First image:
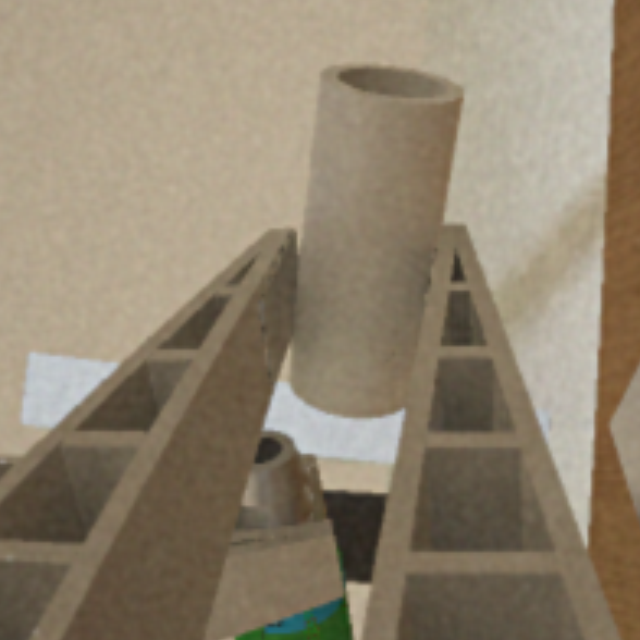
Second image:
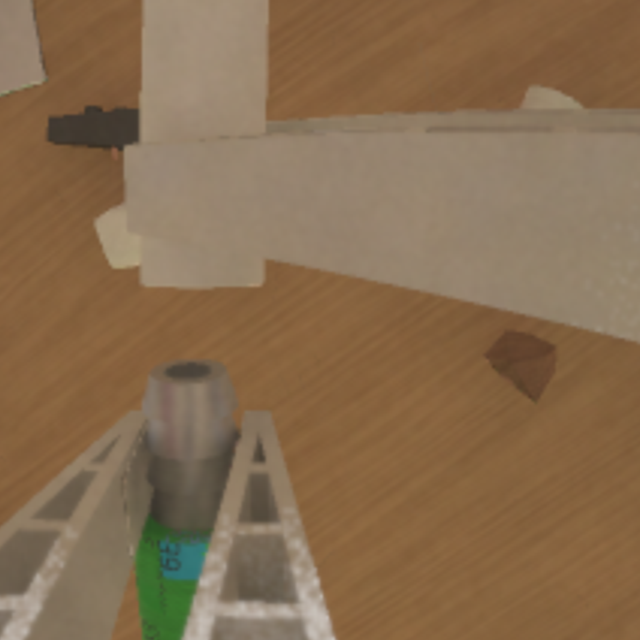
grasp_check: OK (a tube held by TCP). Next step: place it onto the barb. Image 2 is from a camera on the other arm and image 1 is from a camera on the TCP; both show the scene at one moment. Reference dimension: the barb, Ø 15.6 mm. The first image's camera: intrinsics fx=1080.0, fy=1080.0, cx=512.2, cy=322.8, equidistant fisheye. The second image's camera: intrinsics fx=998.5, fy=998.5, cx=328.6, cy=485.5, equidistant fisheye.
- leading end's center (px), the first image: (352, 385)
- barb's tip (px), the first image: (259, 450)
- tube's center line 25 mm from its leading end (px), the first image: (370, 242)
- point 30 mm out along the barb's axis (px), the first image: (233, 286)
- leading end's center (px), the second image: (201, 284)
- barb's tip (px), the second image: (188, 370)
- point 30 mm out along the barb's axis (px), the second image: (180, 179)
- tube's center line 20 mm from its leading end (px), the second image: (202, 165)
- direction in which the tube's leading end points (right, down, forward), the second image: [-0.02, 0.97, 0.25]
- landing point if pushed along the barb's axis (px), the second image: (203, 338)
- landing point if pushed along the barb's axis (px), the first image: (357, 435)
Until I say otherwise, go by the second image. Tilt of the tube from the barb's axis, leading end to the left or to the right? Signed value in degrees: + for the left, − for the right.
2
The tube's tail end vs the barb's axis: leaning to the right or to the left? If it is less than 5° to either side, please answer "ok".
ok
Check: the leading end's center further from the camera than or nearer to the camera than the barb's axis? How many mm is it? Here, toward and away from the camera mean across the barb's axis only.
16 mm further
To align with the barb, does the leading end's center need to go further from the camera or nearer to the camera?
nearer
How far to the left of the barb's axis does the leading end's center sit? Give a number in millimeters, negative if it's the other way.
-3
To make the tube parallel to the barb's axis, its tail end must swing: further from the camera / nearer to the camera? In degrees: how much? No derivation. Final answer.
11° nearer
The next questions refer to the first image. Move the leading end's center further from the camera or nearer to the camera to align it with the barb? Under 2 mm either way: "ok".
ok
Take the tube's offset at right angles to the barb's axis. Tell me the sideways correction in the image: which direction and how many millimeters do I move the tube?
Left, 17 mm
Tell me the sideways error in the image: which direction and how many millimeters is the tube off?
Right, 17 mm
